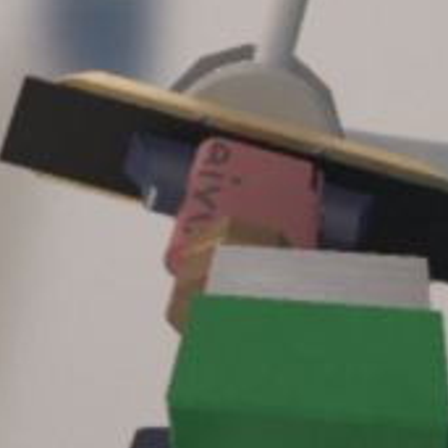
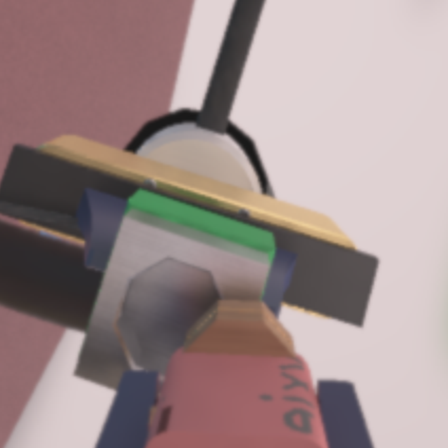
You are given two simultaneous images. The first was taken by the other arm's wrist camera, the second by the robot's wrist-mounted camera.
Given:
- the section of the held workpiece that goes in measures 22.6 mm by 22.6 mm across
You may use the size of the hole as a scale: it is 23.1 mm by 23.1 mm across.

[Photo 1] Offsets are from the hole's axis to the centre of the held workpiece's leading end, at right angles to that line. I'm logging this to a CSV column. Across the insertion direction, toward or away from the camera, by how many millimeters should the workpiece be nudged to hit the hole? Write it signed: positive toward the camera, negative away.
4
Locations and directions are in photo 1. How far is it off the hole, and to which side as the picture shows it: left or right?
16 mm to the left
